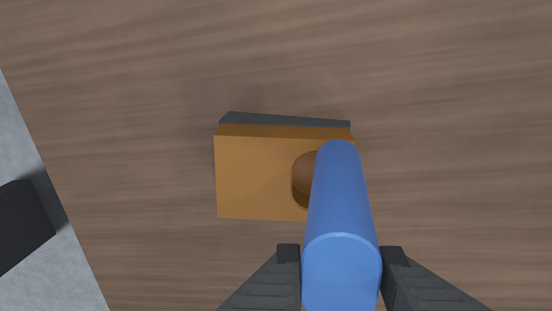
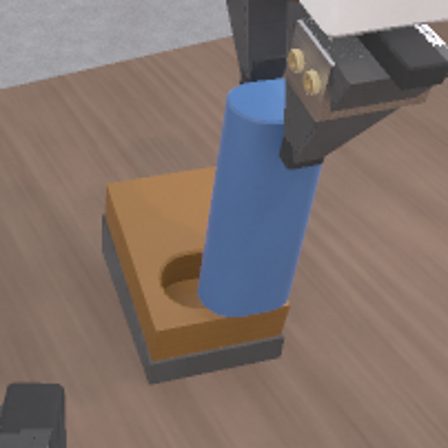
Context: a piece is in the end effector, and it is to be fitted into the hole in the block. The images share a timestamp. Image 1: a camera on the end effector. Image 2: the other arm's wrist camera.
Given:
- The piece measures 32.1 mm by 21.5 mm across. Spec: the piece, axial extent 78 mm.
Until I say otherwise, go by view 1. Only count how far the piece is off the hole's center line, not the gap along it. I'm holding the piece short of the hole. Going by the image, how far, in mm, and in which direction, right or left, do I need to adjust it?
12.3 mm, left

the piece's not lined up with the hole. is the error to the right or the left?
to the right

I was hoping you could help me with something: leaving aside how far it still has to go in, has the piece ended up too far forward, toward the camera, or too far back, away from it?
forward

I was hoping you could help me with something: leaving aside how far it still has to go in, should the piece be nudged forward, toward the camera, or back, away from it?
back

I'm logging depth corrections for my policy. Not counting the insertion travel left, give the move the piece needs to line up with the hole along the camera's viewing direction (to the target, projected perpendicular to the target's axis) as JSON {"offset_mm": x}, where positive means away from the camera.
{"offset_mm": 5.4}

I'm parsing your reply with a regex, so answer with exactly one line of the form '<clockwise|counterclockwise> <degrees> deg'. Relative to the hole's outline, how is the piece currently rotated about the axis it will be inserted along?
counterclockwise 2 deg

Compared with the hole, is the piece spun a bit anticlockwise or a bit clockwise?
anticlockwise

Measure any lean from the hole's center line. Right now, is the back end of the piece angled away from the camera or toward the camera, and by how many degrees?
Toward the camera, 4 degrees

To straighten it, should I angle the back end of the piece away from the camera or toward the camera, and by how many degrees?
Away from the camera, 4 degrees

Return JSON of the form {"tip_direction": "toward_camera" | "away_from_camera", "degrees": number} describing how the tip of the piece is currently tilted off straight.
{"tip_direction": "away_from_camera", "degrees": 4}

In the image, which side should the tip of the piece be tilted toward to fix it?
Left

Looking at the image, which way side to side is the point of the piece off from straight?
Right
